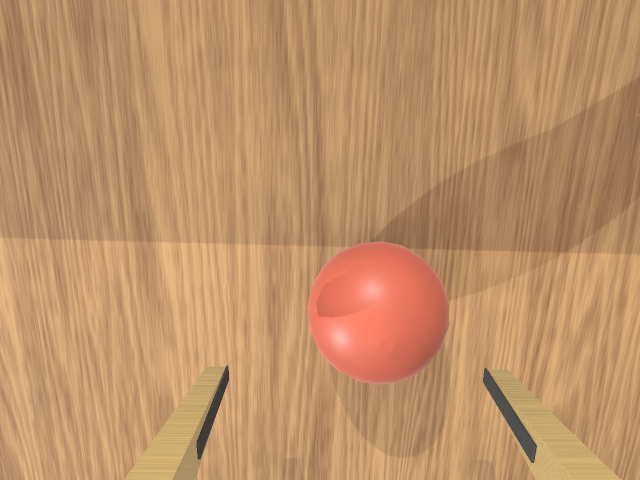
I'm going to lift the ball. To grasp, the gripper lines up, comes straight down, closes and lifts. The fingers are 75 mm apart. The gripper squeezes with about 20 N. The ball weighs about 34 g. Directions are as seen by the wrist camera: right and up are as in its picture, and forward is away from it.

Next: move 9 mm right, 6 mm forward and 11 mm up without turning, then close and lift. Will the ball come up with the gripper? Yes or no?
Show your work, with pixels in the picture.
Open fingertips: (263, 329) and (506, 331)
Their height above the table: 39 mm
Way in: clear.
The fingers overlap it by 8 mm from their tips.
They meet a corner or a slope.
That's too steep for friction to hold.
Answer: No

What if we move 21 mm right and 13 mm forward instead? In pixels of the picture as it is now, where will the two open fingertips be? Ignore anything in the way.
(303, 360) and (534, 362)

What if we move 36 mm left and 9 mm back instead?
(92, 382) and (365, 384)
